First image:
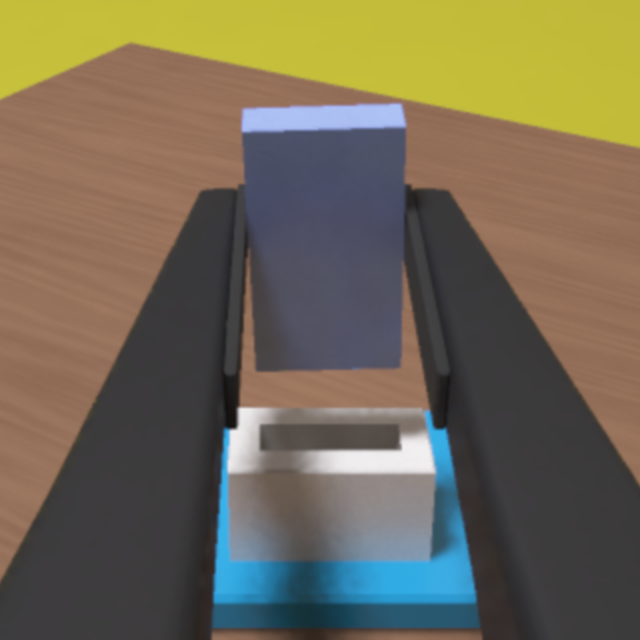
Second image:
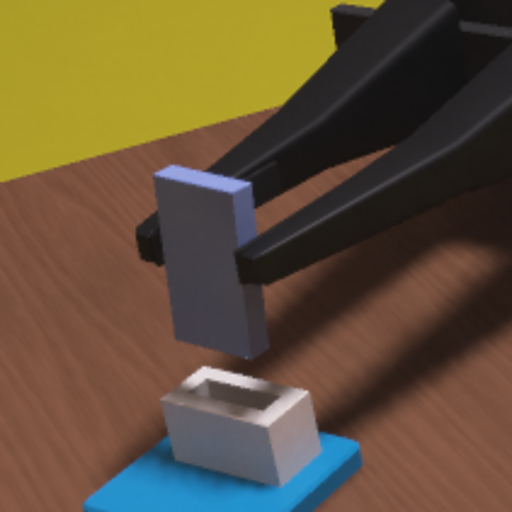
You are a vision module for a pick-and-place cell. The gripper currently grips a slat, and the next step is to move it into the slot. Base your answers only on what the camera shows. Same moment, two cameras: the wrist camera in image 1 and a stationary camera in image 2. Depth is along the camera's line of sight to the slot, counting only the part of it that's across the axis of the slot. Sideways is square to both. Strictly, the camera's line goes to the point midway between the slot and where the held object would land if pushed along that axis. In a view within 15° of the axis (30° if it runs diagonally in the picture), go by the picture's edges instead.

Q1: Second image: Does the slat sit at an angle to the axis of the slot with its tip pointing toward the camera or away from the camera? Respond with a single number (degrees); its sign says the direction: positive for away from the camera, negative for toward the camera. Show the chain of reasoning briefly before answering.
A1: If it were straight, the slat would be seen about 61° from end-on
It's seen about 64° from end-on
Its top leans 64 - 61 = 3° away from the camera, so its tip points toward the camera
=> -3
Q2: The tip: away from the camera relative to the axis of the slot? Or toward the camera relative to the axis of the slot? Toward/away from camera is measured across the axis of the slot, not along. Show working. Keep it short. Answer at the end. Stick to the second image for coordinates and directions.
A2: The second image: tip at (222, 344), slot at (234, 394)
The first image: tip at (327, 357), slot at (329, 437)
Let g be the gap along the axis, d the offset away from the second image's camera, and s the offset to the right in the second image
s ≈ -0.2 mm
In the second image it looks 11.3 mm out along the axis: 0.86 g + 0.51 d = 11.3
In the first image it looks 11.3 mm out along the axis: 0.79 g - 0.41 d - 0.45 s = 11.3
Solving: g = 13.7 mm, d = -0.9 mm
=> Toward
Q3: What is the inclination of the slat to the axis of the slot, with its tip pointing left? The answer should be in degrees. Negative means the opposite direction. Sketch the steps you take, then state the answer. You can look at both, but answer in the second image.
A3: Tip at (222, 344)
30 mm back along its center line: (206, 219)
If it were straight, that would be at (194, 224)
The difference has a component of 13.4 px right
At about 4.9 px/mm, that's 13.4 / 4.9 = 2.7 mm
Its top leans asin(2.7 / 30) = 5° that way, so its tip points left
=> 5
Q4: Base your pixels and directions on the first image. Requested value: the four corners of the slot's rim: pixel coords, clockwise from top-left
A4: (259, 423), (398, 423), (402, 451), (258, 451)
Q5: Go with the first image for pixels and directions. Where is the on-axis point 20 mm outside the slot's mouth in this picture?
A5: (332, 322)
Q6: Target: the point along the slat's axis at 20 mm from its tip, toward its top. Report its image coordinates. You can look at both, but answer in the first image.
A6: (325, 242)
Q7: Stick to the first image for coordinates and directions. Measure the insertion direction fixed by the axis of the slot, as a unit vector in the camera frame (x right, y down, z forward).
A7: [0.00, 0.92, 0.40]
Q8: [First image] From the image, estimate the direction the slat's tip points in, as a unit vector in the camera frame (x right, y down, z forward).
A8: [0.03, 0.87, 0.49]
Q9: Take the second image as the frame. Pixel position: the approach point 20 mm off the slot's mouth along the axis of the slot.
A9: (216, 317)
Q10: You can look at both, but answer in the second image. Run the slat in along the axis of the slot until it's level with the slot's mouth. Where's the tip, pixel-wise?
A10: (234, 396)
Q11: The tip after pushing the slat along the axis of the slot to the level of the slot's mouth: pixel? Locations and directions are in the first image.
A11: (326, 434)
